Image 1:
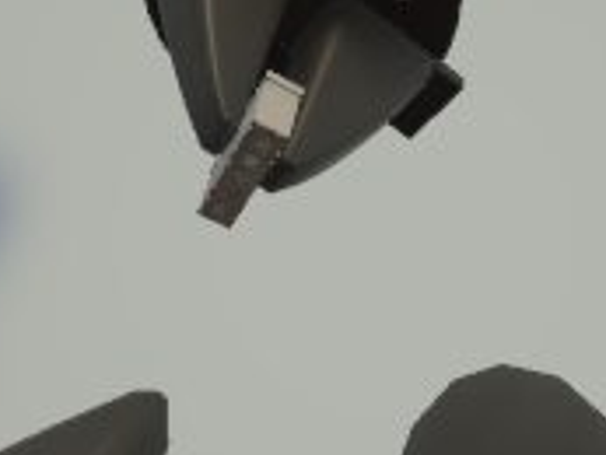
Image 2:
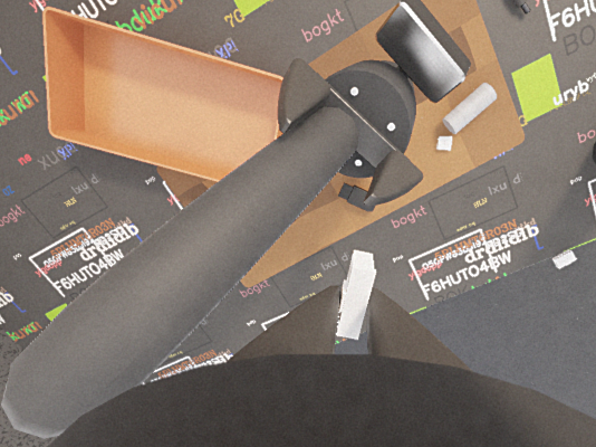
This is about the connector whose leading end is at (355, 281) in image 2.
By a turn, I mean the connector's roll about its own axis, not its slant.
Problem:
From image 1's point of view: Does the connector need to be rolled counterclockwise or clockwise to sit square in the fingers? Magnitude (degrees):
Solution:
9° clockwise
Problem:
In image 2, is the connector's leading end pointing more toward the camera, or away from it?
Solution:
away
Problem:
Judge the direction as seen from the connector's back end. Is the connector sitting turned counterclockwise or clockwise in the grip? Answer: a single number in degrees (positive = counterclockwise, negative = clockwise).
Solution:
-9
